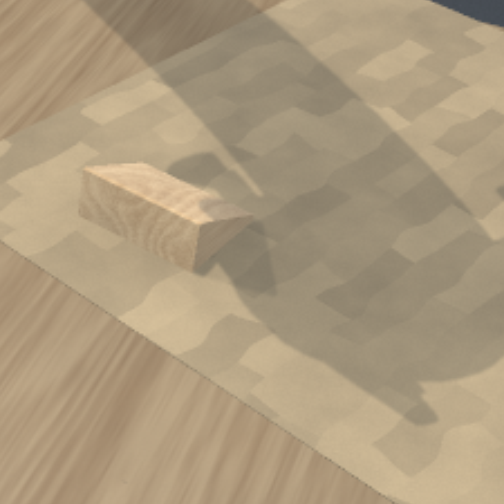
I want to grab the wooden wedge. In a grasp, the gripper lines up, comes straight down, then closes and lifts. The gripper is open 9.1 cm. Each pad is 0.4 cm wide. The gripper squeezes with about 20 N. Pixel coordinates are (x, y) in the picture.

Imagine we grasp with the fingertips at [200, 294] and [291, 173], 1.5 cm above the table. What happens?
The fingers miss it, and close on air.
